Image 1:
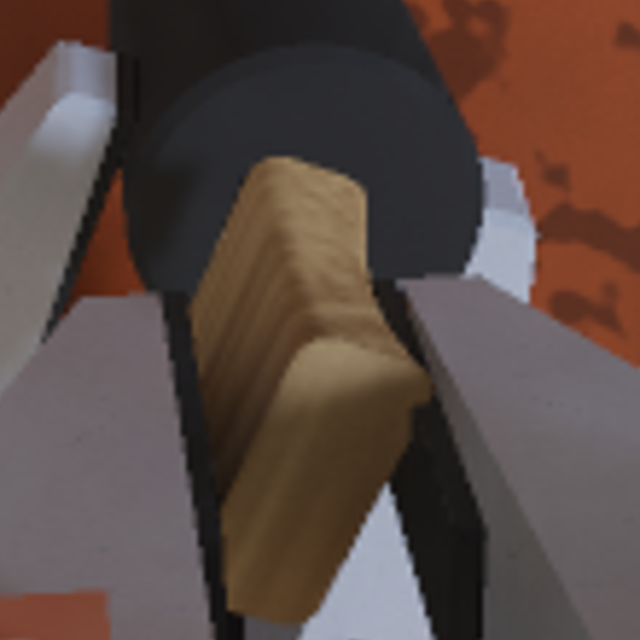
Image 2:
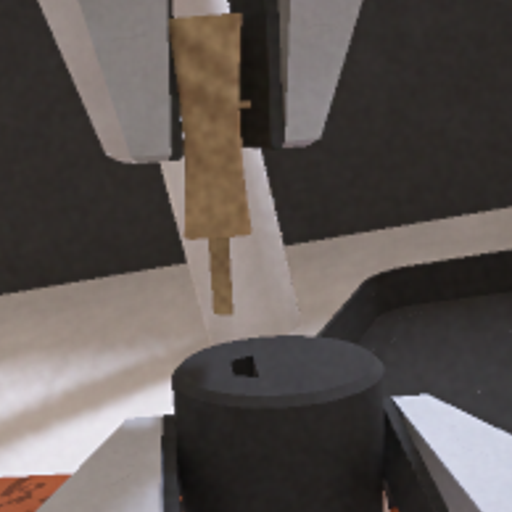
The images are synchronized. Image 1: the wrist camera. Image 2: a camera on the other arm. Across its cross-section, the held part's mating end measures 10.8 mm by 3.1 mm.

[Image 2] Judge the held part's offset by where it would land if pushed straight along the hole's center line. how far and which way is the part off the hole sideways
2.7 mm left

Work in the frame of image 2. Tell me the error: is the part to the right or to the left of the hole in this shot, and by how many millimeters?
To the left, 2.7 millimeters

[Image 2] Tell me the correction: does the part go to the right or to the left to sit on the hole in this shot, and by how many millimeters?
To the right, 2.7 millimeters

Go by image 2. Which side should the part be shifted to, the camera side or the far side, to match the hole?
The camera side, 3.5 mm.

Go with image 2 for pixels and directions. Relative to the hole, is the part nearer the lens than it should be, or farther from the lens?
Farther

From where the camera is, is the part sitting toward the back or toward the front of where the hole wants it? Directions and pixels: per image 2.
back
